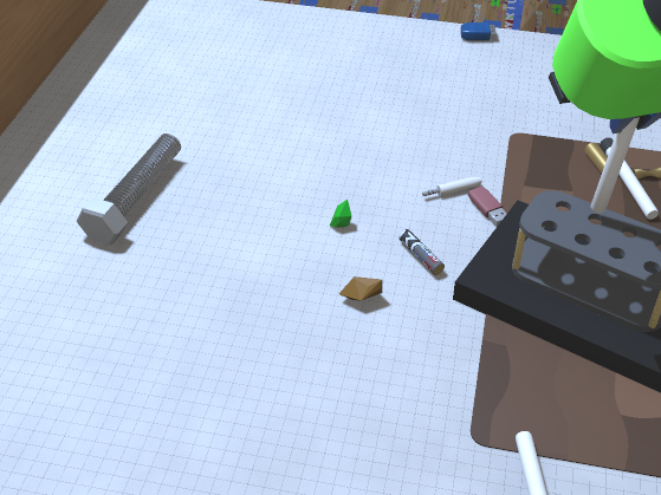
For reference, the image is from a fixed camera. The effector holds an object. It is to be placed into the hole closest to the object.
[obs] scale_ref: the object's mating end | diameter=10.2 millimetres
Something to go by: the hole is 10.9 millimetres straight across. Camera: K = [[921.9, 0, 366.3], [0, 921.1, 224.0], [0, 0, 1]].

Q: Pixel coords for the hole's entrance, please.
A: [596, 219]
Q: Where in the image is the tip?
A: [597, 208]
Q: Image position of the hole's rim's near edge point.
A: [594, 224]
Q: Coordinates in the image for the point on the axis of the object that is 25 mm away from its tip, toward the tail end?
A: [607, 180]
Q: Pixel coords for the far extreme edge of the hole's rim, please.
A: [597, 214]
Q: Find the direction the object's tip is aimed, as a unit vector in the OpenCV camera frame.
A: [-0.09, 0.72, 0.69]
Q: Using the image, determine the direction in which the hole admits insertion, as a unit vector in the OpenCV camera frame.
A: [-0.02, 0.73, 0.68]
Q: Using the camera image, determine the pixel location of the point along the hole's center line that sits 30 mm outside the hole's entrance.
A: [604, 185]
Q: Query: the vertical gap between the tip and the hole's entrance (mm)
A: 8.8 mm
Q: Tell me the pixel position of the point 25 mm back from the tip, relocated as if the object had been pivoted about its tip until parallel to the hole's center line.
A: [605, 180]
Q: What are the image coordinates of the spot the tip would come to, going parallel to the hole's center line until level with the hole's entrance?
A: [595, 218]
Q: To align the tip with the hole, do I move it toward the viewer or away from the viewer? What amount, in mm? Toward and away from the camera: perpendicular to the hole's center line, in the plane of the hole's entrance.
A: Toward, 0.7 mm
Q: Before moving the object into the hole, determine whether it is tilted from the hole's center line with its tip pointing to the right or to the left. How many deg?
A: Left, 4.0°
